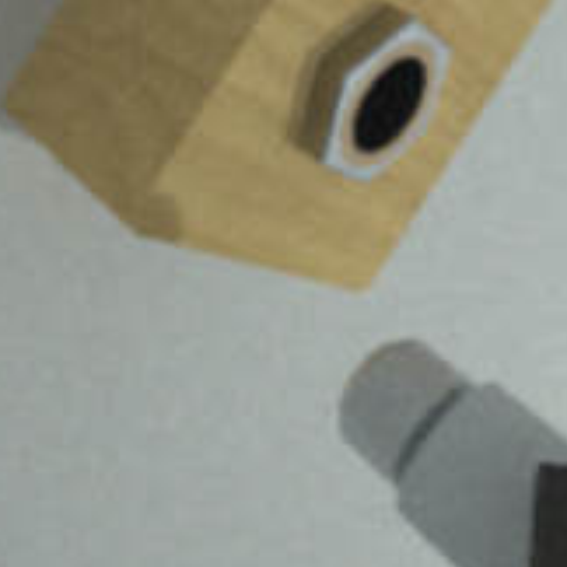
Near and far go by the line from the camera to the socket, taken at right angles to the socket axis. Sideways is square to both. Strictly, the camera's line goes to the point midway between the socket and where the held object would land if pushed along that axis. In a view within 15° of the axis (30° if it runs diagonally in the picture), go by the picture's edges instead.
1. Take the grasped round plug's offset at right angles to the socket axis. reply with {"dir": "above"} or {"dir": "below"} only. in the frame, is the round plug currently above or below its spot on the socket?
{"dir": "below"}
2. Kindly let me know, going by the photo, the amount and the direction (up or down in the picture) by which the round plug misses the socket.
Down, 33 mm
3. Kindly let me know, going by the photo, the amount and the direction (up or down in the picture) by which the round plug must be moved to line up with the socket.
Up, 33 mm
